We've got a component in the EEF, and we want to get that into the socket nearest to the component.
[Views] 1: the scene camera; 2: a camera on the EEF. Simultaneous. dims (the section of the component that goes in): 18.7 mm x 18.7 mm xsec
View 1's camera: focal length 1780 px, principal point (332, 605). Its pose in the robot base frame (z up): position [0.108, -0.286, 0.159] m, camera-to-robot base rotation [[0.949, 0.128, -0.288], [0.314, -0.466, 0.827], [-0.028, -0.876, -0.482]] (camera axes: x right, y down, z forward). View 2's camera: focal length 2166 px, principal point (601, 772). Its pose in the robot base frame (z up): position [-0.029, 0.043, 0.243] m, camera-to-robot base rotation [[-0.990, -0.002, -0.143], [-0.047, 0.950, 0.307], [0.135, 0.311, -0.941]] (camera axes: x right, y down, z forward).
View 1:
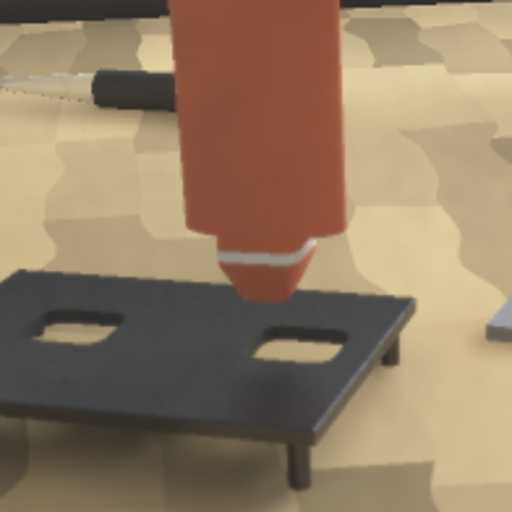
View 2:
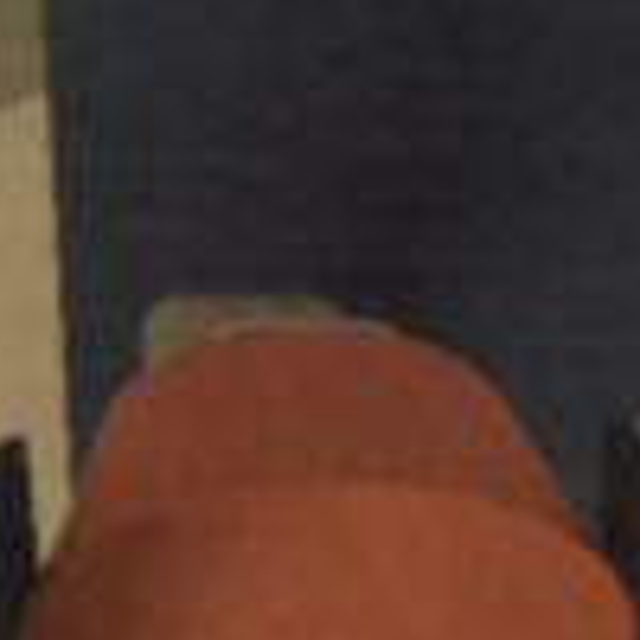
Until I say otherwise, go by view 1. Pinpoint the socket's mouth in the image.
(297, 343)

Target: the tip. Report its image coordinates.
(269, 294)

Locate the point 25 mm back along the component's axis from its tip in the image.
(263, 184)

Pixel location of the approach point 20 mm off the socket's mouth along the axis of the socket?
(293, 258)

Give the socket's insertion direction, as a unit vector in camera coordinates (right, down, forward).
[0.03, 0.88, 0.48]

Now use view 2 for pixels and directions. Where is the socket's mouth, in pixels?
(249, 401)

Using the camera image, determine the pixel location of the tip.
(305, 407)

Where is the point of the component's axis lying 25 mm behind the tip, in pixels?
(310, 453)

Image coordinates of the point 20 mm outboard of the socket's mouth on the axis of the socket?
(245, 433)

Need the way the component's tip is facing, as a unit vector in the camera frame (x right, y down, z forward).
[-0.15, -0.32, 0.94]

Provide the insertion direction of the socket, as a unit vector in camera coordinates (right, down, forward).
[-0.14, -0.31, 0.94]

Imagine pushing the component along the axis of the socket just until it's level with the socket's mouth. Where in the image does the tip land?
(304, 390)

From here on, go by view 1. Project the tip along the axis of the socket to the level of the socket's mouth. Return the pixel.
(271, 343)

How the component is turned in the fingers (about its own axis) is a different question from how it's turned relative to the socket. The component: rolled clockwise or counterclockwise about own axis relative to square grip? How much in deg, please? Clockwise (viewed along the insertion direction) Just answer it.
Clockwise, 1°

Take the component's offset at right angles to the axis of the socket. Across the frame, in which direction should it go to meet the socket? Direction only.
right

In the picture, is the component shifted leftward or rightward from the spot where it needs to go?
It's shifted leftward.

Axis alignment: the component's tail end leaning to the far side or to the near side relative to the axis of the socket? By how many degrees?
Far side, 1°

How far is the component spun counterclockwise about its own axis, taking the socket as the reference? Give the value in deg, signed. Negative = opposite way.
1
